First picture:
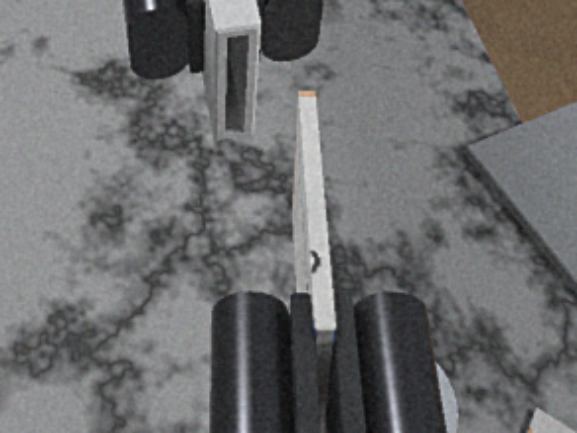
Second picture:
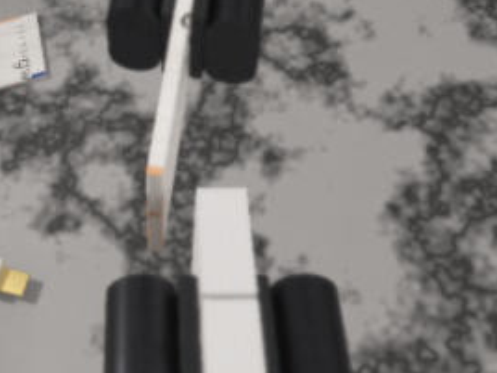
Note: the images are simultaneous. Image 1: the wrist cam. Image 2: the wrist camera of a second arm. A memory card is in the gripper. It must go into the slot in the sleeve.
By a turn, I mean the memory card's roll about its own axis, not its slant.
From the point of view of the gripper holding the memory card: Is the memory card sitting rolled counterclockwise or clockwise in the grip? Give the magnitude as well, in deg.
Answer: 0 degrees
